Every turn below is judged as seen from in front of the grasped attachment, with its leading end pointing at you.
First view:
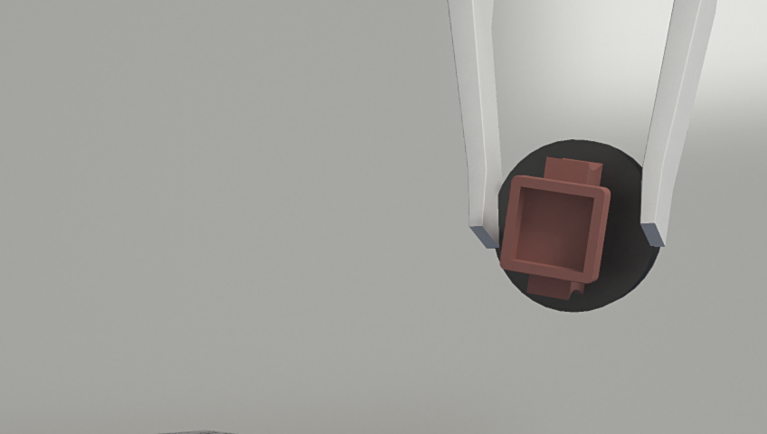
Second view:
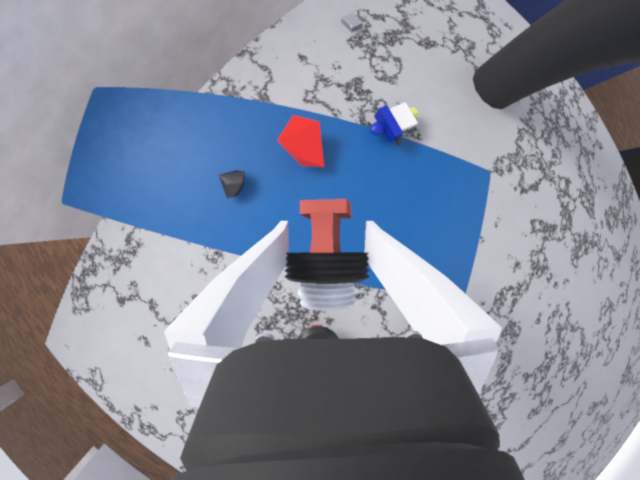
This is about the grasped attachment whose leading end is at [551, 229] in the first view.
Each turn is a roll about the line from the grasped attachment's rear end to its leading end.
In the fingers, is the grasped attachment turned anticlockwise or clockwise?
Clockwise

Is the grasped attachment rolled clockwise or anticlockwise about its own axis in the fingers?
Clockwise
